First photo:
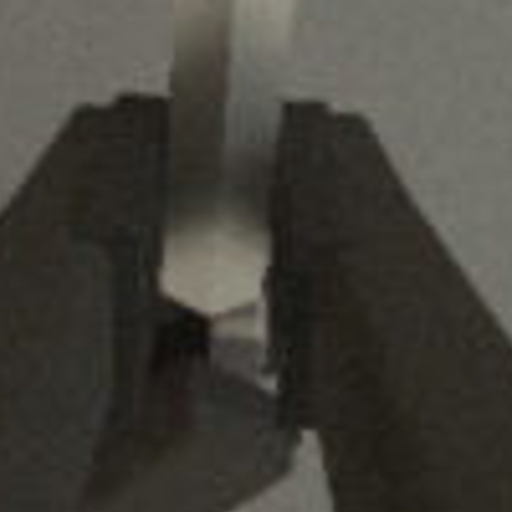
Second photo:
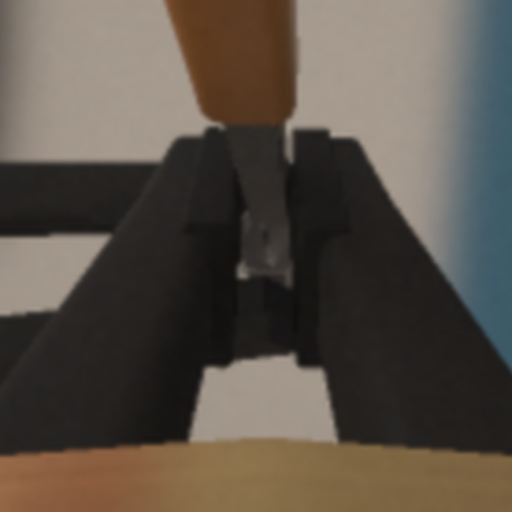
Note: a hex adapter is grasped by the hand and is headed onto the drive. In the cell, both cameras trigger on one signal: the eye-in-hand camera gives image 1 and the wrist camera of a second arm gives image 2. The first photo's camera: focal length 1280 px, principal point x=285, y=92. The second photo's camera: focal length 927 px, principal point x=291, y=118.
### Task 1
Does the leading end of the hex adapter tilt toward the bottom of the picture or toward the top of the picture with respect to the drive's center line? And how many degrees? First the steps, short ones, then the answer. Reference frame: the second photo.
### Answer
Leading end at x=267, y=238
30 mm back along its center line: x=274, y=272
If it were straight, that would be at x=274, y=272
The difference has a component of 0.0 px toward the top of the picture
At about 5.09 px/mm, that's 0.0 / 5.09 = 0.0 mm
Its rear end leans asin(0.0 / 30) = 0° that way
Answer: 0°
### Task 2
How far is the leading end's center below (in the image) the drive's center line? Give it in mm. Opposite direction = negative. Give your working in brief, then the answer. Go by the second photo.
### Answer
Leading end at x=267, y=238, drive at x=270, y=207
Gap along the axis ≈ 6.6 mm
Pushed straight on, it lands at x=265, y=229
Its miss has a component of 22.3 px toward the bottom of the picture
Scale that way ≈ 6.13 px/mm
Offset = 22.3 / 6.13 = 3.6 mm
Answer: 3.6
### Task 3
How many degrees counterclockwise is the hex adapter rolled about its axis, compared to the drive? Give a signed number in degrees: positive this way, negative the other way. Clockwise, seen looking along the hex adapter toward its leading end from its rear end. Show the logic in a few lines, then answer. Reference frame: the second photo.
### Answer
Across its leading end, its midline runs from x=238, y=221 to x=295, y=255
Matched to the drive, that would run from x=233, y=237 to x=300, y=239
So it's rolled about 29° counterclockwise
Answer: 29
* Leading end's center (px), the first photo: x=212, y=274
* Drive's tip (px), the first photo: x=240, y=307
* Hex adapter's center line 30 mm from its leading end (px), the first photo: x=227, y=75
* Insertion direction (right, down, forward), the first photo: [-0.09, 0.75, 0.65]
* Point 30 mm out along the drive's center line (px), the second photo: x=277, y=246
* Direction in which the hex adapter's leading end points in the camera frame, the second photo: [-0.02, -0.34, -0.94]
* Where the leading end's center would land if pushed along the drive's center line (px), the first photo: x=209, y=311
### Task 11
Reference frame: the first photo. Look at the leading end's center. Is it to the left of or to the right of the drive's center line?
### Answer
Left
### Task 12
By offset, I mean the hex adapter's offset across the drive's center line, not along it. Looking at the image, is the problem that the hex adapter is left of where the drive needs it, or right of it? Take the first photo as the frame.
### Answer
It's left of it.
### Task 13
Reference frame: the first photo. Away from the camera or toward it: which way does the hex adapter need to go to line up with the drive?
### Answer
away
